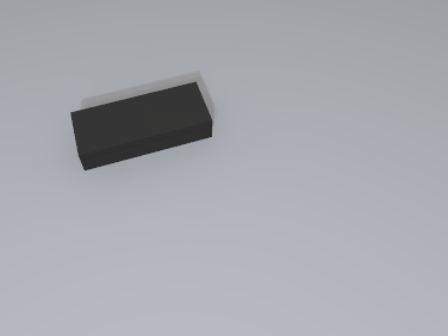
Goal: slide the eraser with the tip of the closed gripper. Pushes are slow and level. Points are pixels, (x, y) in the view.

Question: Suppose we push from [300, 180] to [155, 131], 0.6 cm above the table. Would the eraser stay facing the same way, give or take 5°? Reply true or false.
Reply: false
